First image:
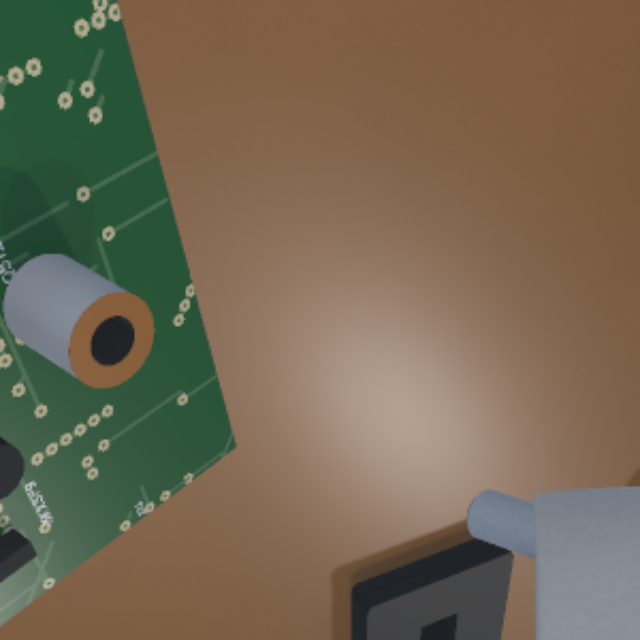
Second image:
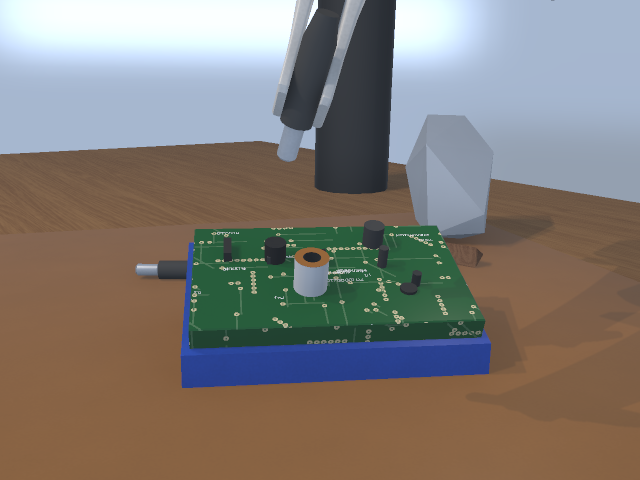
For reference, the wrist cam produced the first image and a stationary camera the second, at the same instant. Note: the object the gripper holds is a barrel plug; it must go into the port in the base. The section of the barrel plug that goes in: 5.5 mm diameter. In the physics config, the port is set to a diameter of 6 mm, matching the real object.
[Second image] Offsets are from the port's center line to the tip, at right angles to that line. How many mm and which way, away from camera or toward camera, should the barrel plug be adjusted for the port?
14.1 mm away from the camera.

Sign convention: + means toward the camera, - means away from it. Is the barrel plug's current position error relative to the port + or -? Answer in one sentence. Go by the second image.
The error is +.

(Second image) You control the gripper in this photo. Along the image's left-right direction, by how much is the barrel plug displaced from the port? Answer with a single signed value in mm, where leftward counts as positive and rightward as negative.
+9.3 mm

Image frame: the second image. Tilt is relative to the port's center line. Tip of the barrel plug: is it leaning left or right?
Left.

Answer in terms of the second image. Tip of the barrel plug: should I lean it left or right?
Right.

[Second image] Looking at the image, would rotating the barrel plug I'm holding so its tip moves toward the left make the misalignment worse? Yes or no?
Yes
